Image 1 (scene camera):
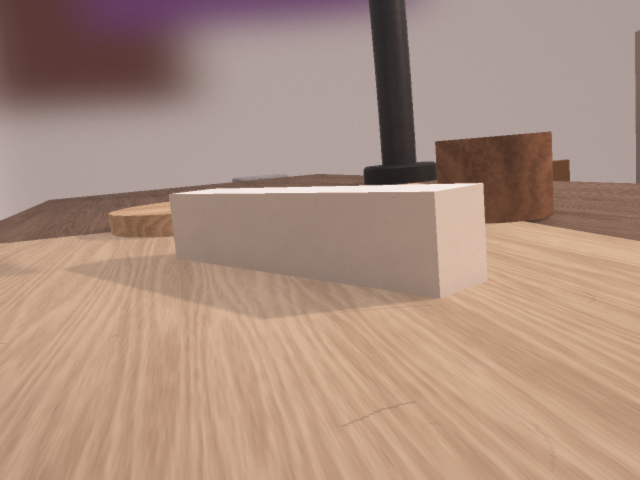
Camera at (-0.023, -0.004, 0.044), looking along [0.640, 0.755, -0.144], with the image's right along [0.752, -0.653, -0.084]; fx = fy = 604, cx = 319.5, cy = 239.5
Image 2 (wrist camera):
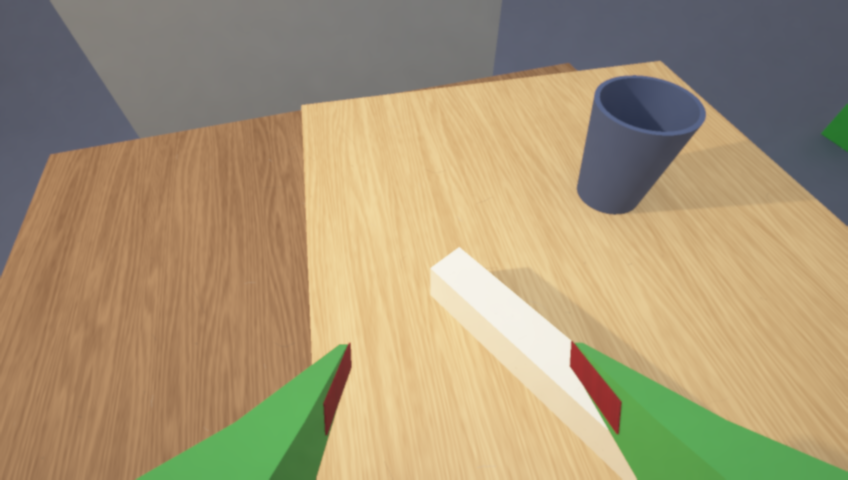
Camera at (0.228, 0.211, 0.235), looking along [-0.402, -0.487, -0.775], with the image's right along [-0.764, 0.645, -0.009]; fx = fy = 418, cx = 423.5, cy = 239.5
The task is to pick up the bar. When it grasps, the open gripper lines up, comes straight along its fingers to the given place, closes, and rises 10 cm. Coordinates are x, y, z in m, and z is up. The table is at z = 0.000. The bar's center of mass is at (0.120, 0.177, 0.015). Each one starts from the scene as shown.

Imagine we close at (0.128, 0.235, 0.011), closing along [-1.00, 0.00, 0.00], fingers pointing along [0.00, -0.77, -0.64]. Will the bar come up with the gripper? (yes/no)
yes

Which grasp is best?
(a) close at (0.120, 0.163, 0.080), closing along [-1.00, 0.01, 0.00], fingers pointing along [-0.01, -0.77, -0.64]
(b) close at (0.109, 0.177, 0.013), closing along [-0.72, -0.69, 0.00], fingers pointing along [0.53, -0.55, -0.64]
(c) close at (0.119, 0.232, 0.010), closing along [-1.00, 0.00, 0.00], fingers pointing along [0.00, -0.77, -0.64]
(c)

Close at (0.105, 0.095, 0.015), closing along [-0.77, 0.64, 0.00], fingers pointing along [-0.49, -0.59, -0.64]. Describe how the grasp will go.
It slips out of the fingers as they lift.

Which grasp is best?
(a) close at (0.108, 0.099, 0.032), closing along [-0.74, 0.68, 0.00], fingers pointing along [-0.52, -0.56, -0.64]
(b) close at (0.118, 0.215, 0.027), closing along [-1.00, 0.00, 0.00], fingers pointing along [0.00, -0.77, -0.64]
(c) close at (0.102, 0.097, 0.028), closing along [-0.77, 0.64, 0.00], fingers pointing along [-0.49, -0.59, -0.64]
(b)

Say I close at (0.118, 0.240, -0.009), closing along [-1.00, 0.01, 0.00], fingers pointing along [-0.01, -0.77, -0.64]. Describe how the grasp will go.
A finger hits the table on the way in.

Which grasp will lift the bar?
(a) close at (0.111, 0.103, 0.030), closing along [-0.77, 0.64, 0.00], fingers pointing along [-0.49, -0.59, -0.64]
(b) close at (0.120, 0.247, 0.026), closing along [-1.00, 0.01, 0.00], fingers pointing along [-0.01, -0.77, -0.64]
(b)

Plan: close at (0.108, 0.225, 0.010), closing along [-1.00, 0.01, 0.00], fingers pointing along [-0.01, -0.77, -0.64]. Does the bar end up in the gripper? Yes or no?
Yes
